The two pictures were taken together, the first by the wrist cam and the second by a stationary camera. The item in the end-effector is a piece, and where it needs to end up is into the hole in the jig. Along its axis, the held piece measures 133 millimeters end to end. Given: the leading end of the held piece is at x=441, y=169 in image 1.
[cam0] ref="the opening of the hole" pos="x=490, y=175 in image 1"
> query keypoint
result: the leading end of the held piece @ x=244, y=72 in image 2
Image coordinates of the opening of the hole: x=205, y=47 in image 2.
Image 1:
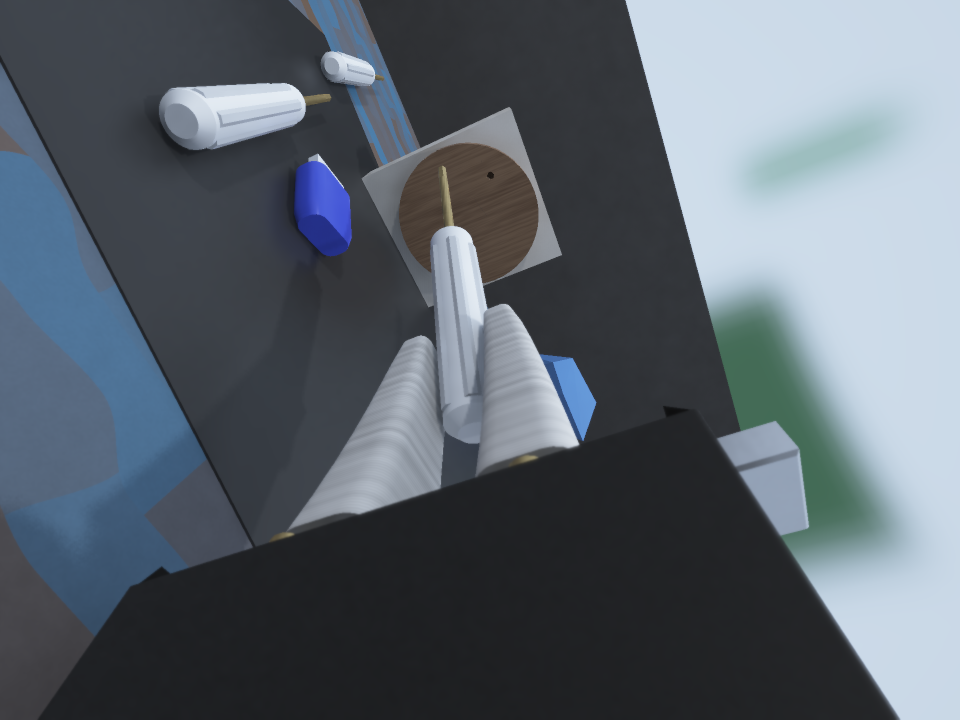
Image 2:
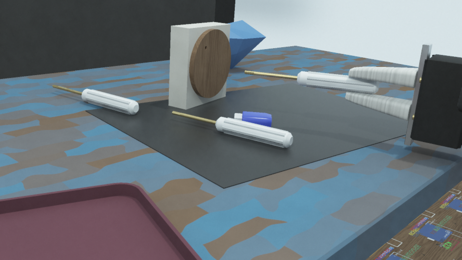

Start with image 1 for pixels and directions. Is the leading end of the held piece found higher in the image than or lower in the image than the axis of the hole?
higher

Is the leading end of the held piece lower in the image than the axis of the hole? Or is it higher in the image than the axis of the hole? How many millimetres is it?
13 mm higher

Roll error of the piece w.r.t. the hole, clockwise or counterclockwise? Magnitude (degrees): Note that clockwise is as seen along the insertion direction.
Can't tell exactly from this view: probably between 17 deg clockwise and 19 deg counterclockwise. A closer look or another angle would help.

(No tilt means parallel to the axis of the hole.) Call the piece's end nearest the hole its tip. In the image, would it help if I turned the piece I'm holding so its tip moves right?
Yes

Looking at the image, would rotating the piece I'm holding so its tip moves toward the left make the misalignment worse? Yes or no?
Yes

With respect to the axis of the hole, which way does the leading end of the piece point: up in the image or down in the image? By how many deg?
15 deg up

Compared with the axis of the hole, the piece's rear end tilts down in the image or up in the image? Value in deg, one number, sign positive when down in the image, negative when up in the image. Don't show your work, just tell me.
15
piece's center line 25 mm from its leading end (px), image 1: x=445, y=198
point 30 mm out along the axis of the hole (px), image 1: x=491, y=186
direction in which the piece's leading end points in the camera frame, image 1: [-0.12, -0.70, 0.70]
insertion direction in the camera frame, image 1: [0.00, -0.49, 0.87]
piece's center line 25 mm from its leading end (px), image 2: x=268, y=74
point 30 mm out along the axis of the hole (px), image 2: x=229, y=51
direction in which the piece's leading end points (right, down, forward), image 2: [-0.97, -0.13, 0.22]
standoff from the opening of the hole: 62 mm
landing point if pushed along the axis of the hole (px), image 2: x=194, y=63
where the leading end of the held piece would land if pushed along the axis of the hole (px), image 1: x=450, y=150

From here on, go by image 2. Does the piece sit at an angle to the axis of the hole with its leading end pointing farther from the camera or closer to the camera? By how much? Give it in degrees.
17 deg closer

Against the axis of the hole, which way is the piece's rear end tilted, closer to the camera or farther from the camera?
farther

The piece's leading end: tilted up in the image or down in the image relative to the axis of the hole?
down

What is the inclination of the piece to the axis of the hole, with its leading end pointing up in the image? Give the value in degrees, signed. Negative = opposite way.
-4
